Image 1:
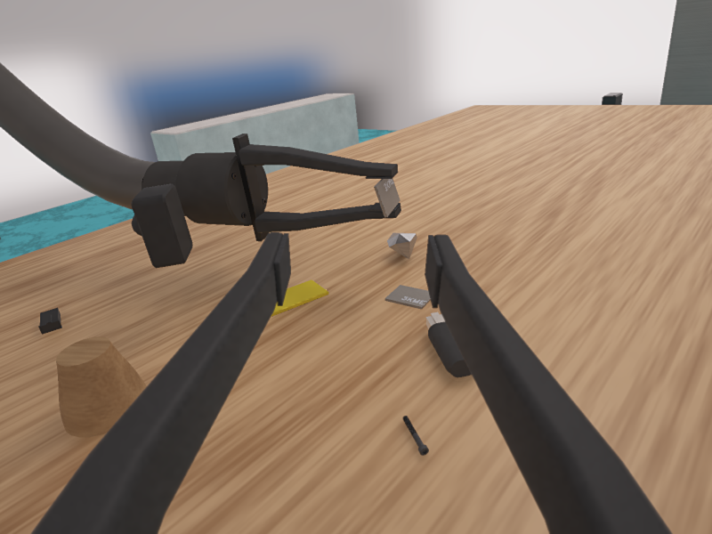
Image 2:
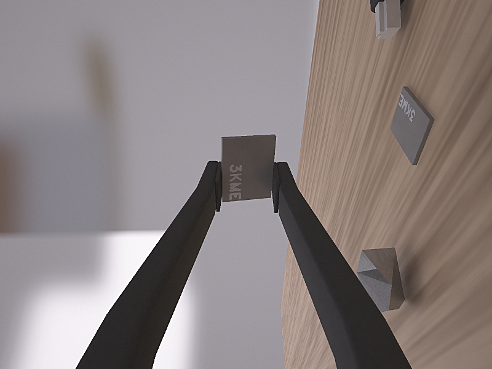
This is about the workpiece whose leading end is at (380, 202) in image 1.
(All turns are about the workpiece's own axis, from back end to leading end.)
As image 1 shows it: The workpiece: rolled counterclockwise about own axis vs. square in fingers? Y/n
yes
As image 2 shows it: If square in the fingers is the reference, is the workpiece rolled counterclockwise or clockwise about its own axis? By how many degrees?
counterclockwise, 14°
